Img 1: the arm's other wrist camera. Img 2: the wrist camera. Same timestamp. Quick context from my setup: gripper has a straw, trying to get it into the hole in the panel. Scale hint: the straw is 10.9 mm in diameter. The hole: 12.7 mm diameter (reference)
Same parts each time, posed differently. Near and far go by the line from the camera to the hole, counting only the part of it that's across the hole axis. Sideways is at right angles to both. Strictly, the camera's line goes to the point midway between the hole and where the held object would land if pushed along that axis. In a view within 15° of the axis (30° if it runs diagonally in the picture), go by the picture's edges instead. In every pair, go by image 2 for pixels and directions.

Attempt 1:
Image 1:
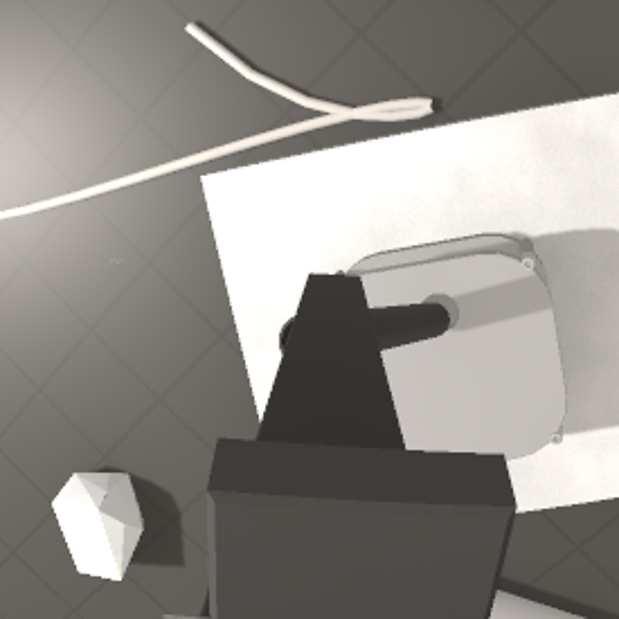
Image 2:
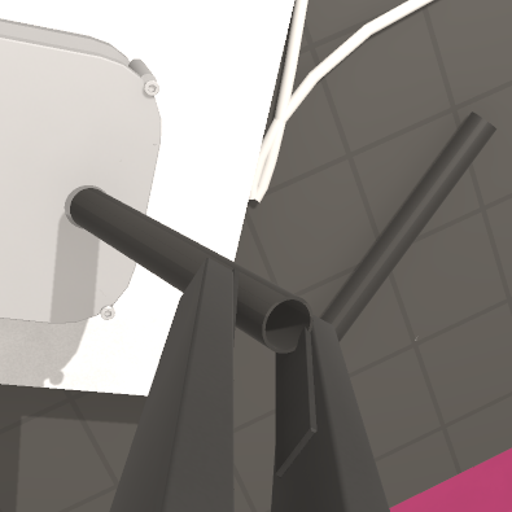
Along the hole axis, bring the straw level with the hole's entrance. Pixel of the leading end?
(87, 201)

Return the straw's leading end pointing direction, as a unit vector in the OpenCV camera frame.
[-0.51, -0.23, 0.83]

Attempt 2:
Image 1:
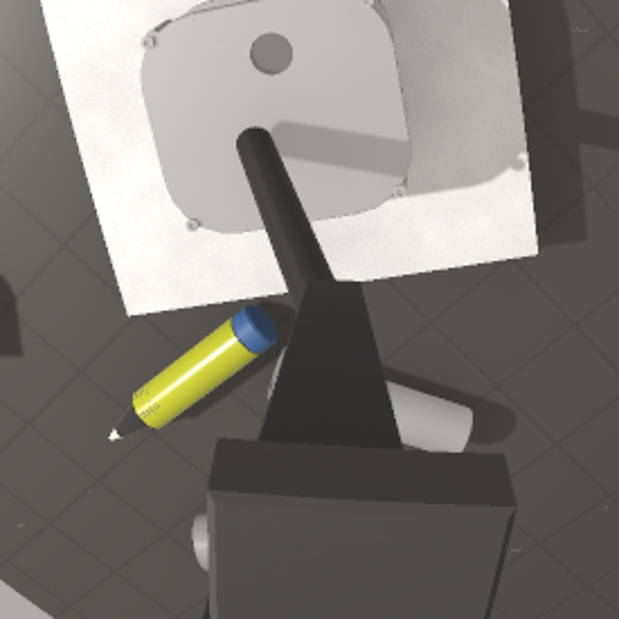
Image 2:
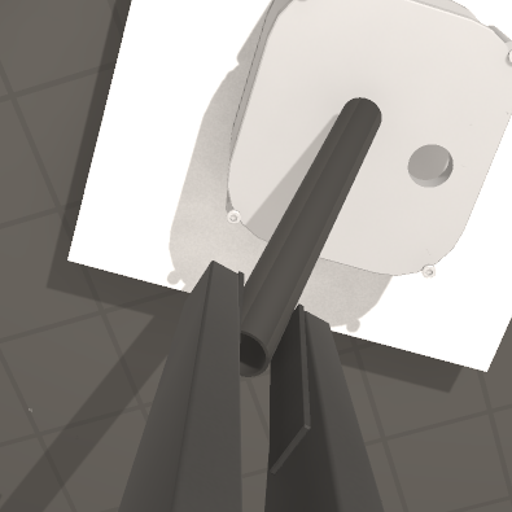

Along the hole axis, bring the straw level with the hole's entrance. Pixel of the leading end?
(359, 110)

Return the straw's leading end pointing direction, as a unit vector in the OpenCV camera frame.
[0.29, -0.52, 0.80]

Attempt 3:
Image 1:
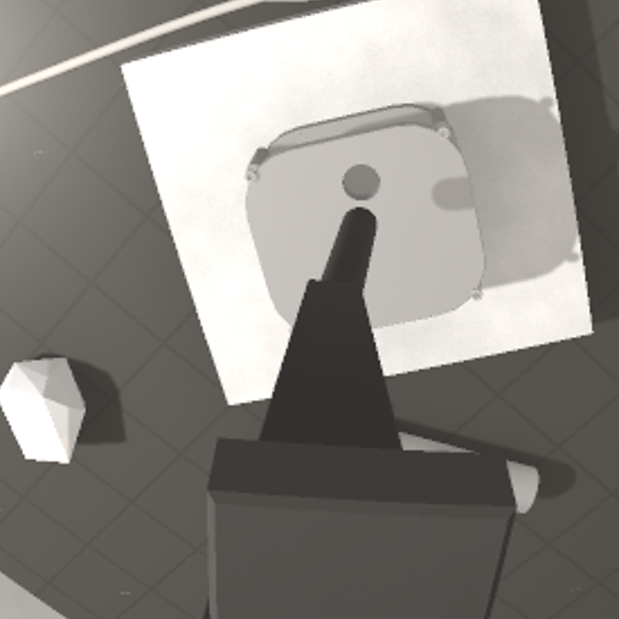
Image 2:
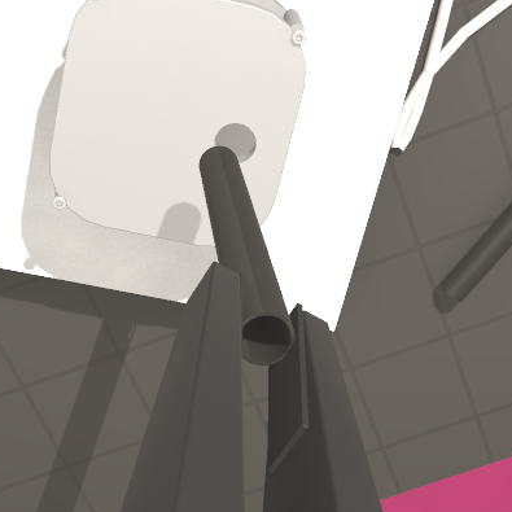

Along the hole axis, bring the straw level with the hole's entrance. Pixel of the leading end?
(218, 135)

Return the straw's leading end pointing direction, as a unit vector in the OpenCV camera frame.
[-0.14, -0.37, 0.92]

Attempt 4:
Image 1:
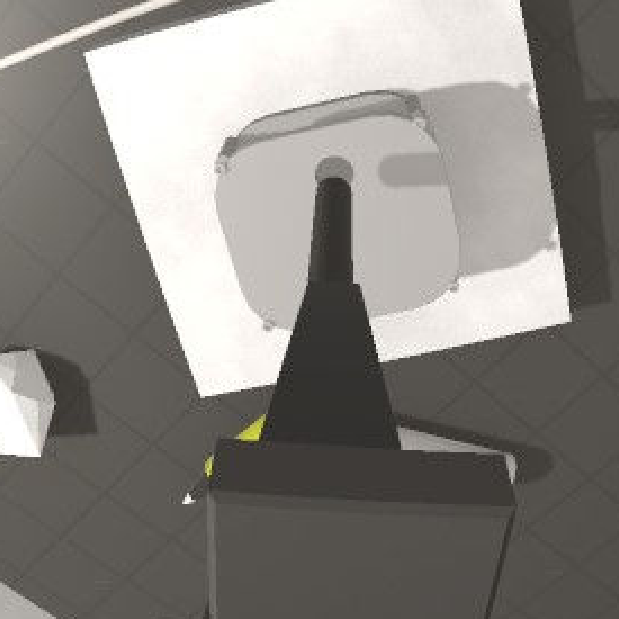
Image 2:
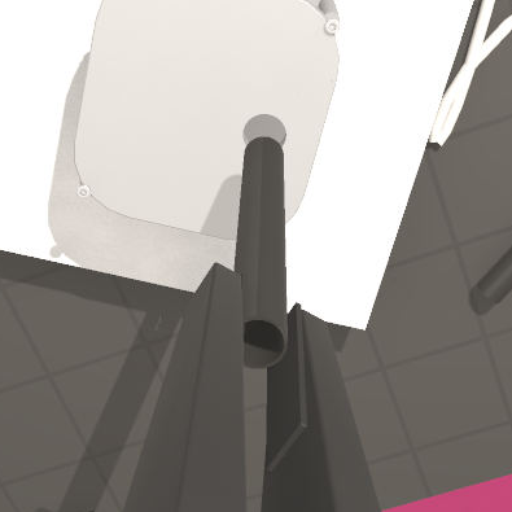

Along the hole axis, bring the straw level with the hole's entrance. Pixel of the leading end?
(264, 134)

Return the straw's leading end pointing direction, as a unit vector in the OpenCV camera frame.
[0.00, -0.41, 0.91]

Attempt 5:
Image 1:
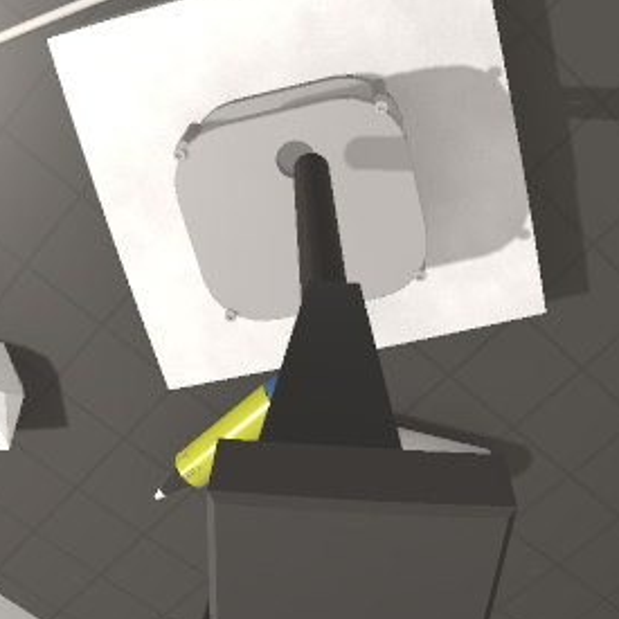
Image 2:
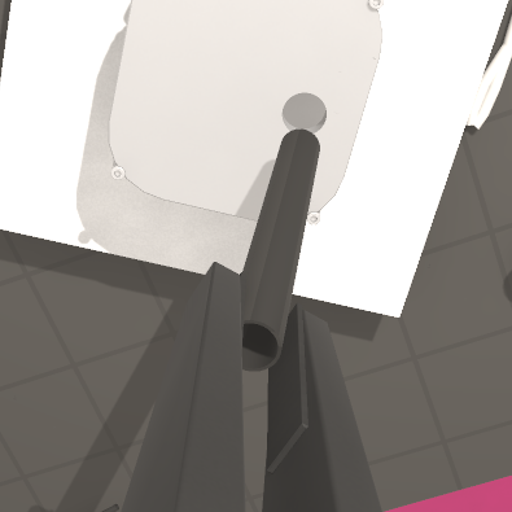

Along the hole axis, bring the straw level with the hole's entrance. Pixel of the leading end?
(299, 132)

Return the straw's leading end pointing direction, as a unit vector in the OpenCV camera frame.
[0.11, -0.43, 0.90]

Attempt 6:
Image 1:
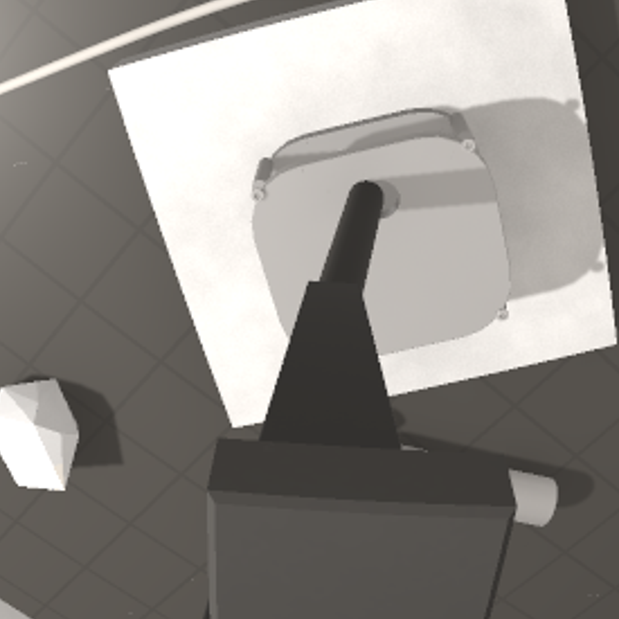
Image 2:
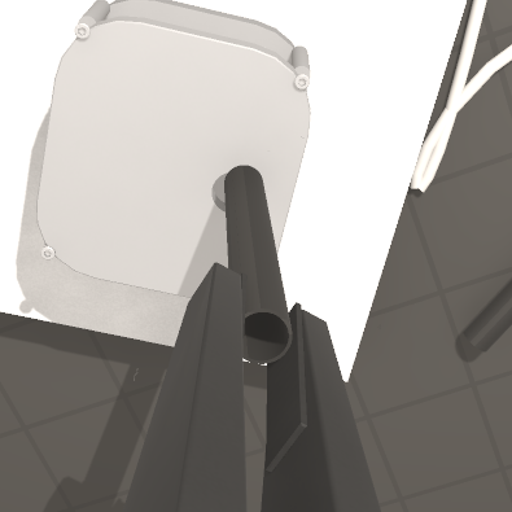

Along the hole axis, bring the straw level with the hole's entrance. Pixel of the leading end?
(243, 182)

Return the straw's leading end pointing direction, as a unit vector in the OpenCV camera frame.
[-0.06, -0.32, 0.95]
